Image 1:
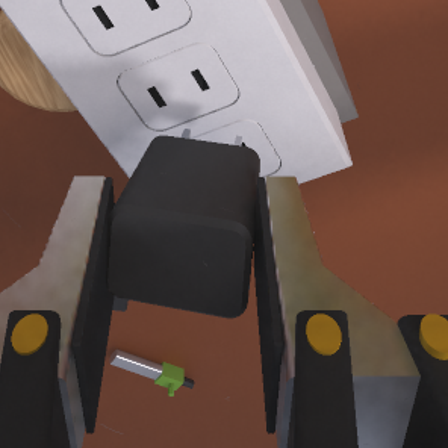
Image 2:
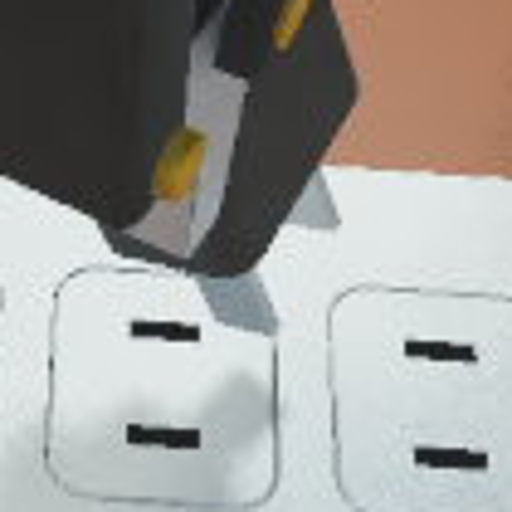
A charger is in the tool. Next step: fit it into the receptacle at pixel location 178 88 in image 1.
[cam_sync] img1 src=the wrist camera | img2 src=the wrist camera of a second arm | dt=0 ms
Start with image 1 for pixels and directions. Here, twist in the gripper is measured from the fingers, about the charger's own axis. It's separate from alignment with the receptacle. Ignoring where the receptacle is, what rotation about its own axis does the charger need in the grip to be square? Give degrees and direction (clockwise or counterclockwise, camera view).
4.1° counterclockwise
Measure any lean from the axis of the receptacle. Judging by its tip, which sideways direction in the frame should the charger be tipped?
Left
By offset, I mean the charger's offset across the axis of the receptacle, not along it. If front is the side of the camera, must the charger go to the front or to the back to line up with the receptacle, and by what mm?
To the front, 6.1 mm.
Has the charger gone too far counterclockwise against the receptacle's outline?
No
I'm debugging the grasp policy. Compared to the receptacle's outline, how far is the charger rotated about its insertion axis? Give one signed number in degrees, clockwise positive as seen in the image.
28.6°
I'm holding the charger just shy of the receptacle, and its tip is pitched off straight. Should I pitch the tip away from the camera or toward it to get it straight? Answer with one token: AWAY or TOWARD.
TOWARD
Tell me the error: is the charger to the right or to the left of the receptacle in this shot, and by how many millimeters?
To the right, 8.9 millimeters
